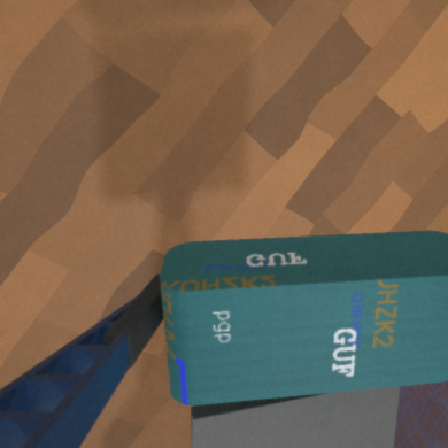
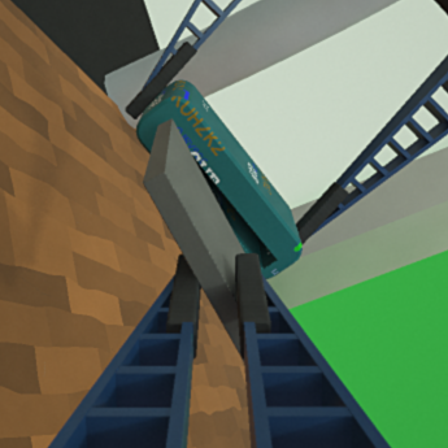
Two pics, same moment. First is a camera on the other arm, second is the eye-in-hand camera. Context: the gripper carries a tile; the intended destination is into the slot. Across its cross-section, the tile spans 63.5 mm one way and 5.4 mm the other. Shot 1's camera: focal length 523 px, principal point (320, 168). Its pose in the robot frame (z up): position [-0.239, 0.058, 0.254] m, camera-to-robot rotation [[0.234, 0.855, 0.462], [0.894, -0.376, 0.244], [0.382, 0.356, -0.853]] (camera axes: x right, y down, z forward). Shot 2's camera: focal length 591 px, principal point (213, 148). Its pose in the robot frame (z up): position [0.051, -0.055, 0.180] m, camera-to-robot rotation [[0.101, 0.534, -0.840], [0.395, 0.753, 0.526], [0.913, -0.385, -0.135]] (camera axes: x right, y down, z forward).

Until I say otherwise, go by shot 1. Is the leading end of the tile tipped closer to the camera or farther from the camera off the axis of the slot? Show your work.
Leading end at (301, 391)
10 mm back along its center line: (299, 419)
If it were straight, that would be at (300, 417)
The difference has a component of 2.7 px closer to the camera
At about 2.67 px/mm, that's 2.7 / 2.67 = 1.0 mm
Its tail end leans asin(1.0 / 10) = 6° that way, so its leading end points farther from the camera
So: Farther
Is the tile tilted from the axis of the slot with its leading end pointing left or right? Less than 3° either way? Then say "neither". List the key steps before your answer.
Leading end at (301, 391)
10 mm back along its center line: (299, 419)
If it were straight, that would be at (300, 417)
The difference has a component of 0.7 px left
At about 3.31 px/mm, that's 0.7 / 3.31 = 0.2 mm
Its tail end leans asin(0.2 / 10) = 1° that way, so its leading end points right
So: neither
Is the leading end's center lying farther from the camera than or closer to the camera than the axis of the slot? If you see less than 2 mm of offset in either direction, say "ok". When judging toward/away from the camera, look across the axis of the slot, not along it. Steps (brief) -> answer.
Shot 1: leading end at (301, 391), slot at (322, 357)
Shot 2: leading end at (208, 201), slot at (218, 202)
Let g be the gap along the axis, d the offset away from shot 1's camera, and s the offset to the right in shot 1
s ≈ -5.9 mm
In shot 1 it looks 9.8 mm out along the axis: 0.76 g - 0.65 d - 0.02 s = 9.8
In shot 2 it looks -0.2 mm out along the axis: 0.37 g + 0.68 d + 0.64 s = -0.2
Solving: g = 11.8 mm, d = -1.1 mm
So: ok
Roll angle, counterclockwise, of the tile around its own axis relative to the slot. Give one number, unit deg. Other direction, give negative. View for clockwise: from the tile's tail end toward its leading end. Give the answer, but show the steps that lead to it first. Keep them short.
Across its leading end, its midline runs from (191, 412) to (396, 373)
Matched to the slot, that would run from (191, 398) to (404, 385)
So it's rolled about 10° clockwise
So: -10
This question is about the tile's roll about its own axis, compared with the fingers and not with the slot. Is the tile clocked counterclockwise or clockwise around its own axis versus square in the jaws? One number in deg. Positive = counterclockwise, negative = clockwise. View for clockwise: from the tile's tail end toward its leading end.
27
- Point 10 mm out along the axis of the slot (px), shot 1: (321, 384)
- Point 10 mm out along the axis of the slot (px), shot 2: (218, 212)
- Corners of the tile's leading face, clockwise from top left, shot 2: (158, 125), (172, 118), (255, 273), (242, 279)
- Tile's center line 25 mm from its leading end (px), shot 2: (211, 224)
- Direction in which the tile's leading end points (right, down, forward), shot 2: [-0.05, -0.20, 0.98]
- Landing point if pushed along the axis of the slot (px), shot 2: (208, 189)
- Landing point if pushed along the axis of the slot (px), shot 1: (302, 359)
